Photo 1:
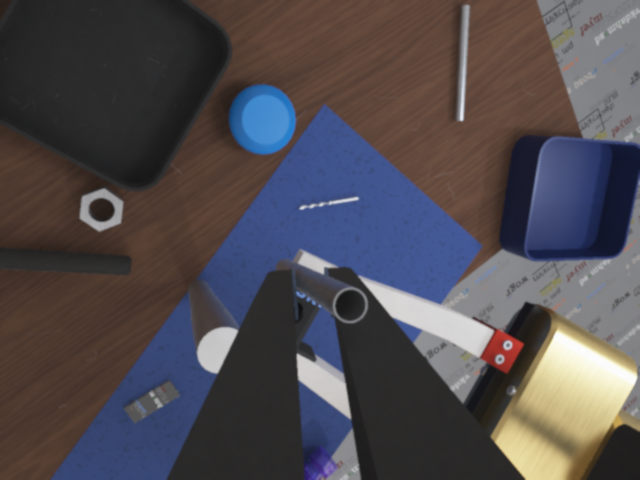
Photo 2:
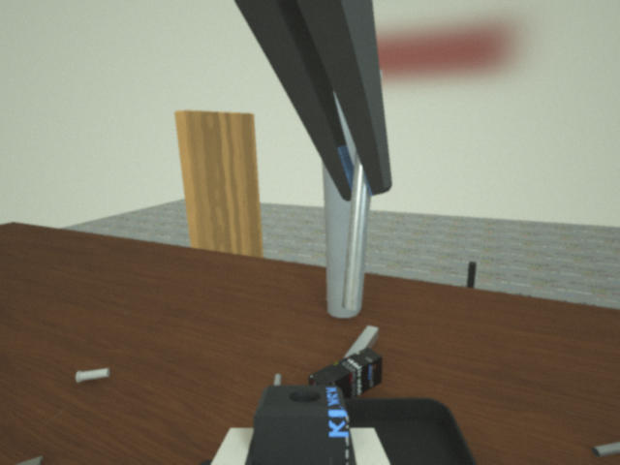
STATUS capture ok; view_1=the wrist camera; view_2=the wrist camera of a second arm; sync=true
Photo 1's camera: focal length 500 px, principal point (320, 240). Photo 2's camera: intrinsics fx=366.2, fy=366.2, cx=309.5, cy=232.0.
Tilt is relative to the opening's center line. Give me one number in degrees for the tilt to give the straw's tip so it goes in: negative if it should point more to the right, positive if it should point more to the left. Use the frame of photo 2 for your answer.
-5°

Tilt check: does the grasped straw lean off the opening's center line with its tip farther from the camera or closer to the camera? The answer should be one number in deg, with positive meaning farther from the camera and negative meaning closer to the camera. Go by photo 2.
7

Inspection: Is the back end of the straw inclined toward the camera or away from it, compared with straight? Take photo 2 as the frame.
The back end is inclined 7° toward the camera.

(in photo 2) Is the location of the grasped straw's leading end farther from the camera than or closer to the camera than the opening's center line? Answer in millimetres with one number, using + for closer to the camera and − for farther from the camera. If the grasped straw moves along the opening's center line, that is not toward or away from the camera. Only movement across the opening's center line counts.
-14
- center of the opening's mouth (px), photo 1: (291, 312)
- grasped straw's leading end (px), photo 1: (285, 268)
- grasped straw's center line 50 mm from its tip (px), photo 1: (311, 283)
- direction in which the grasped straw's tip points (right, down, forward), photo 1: [-0.22, -0.03, 0.98]
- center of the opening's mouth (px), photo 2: (304, 396)
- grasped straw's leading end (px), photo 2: (351, 307)
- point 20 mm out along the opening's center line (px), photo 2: (304, 337)
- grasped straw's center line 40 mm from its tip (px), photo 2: (360, 205)
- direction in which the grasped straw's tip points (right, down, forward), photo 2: [-0.08, 1.00, 0.05]
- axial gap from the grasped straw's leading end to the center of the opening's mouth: 29 mm
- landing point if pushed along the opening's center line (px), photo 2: (352, 383)
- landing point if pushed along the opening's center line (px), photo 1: (285, 262)
